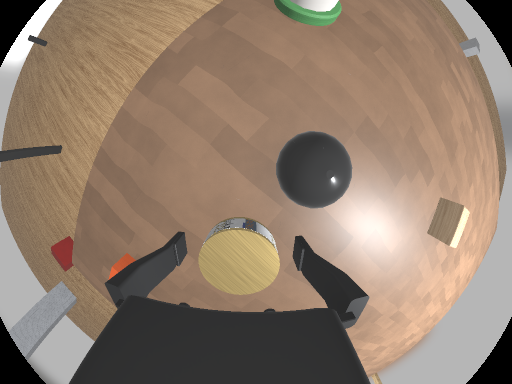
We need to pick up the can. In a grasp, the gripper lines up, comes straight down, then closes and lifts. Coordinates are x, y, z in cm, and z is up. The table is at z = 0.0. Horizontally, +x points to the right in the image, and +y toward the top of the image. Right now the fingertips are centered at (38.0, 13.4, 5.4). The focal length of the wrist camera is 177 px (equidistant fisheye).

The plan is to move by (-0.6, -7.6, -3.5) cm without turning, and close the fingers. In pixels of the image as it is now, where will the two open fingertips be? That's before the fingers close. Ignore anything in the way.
(201, 281) and (277, 284)

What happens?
It slips out as the fingers close.

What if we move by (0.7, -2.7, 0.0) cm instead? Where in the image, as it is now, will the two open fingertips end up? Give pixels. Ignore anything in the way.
(198, 268) and (298, 270)

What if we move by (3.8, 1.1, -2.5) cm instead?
(231, 221) and (325, 222)

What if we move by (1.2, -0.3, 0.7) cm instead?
(196, 250) and (308, 252)

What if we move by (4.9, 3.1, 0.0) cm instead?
(240, 210) and (348, 211)

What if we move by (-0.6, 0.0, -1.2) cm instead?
(184, 236) and (284, 240)

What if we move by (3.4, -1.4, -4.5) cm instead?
(230, 235) and (312, 235)

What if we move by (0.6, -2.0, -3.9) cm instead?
(204, 242) and (289, 244)

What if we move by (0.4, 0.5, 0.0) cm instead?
(190, 238) and (299, 241)
